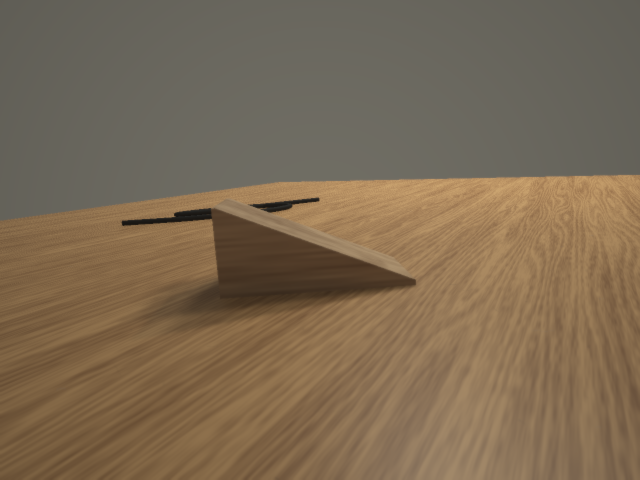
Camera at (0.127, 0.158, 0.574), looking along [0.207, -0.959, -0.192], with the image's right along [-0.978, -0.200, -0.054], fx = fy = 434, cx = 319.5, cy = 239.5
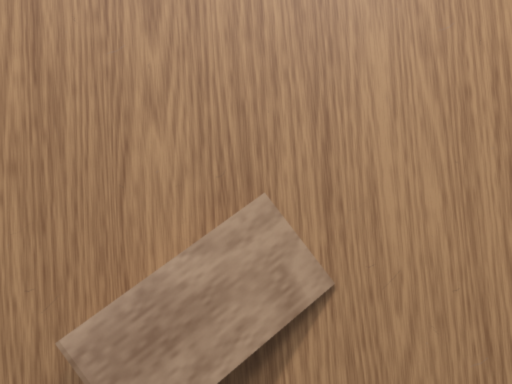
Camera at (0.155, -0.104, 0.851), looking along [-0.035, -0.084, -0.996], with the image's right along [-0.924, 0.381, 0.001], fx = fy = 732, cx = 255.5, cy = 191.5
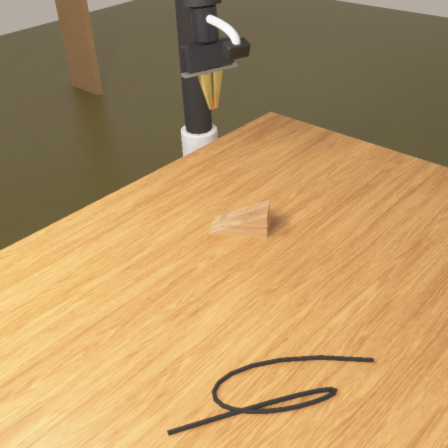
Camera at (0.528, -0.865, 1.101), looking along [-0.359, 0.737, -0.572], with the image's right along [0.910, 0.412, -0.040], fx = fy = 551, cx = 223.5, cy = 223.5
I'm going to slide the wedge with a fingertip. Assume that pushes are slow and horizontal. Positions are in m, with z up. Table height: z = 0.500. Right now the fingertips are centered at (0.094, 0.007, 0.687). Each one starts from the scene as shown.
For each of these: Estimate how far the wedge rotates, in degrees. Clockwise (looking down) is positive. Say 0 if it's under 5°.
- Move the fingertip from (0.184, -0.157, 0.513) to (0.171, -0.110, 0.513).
18
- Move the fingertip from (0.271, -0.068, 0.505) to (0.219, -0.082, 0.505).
0
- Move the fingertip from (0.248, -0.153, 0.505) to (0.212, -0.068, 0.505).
-47
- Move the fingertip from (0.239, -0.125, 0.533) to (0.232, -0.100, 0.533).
-13
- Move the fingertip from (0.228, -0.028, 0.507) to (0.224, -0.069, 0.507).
19
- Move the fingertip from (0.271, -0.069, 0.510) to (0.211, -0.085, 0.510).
0
